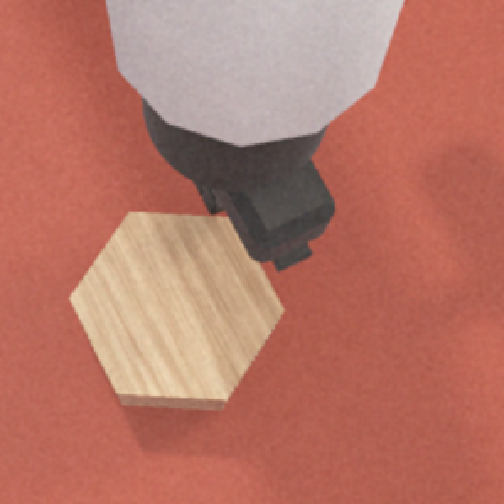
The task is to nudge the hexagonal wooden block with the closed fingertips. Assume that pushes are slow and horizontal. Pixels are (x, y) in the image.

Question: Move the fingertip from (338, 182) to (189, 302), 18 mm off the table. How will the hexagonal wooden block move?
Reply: It slides along with almost no turn.

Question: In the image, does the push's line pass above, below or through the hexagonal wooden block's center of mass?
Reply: Through it

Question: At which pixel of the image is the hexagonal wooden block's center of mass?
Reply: (176, 314)
